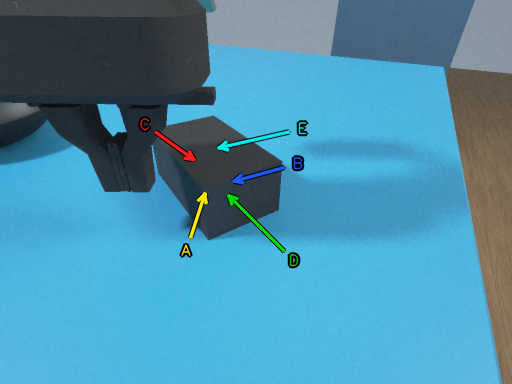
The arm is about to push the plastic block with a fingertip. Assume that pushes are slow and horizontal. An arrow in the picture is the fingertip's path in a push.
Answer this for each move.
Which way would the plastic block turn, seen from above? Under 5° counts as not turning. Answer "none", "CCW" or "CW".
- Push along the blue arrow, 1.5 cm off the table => CW
